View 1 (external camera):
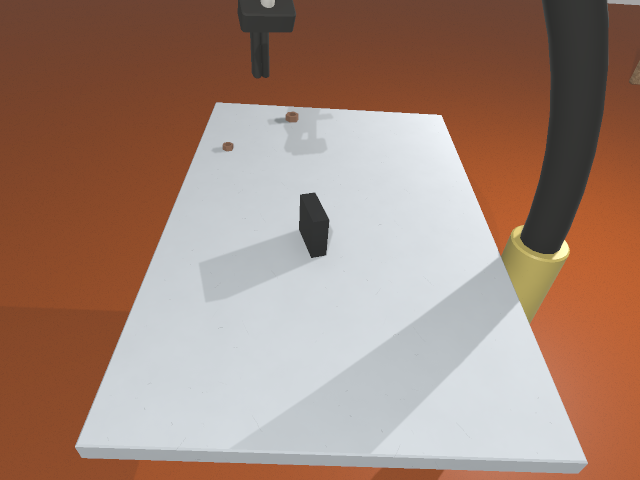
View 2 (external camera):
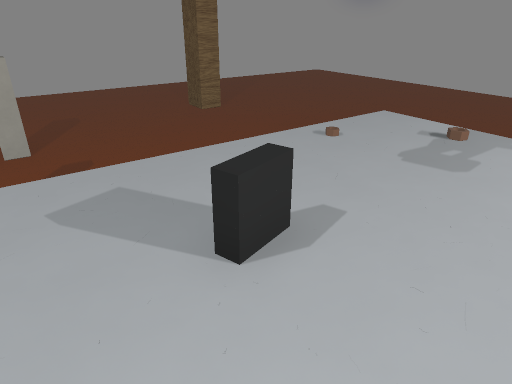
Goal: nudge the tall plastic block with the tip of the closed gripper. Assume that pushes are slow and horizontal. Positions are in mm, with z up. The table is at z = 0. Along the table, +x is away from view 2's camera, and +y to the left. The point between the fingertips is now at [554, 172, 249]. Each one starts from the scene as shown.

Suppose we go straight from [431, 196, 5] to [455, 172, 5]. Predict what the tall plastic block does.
It slides along with almost no turn.

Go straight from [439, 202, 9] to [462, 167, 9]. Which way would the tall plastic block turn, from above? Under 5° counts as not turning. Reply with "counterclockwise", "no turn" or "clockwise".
no turn

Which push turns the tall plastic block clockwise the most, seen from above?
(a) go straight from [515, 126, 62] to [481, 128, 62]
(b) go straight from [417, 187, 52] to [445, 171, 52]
(a)
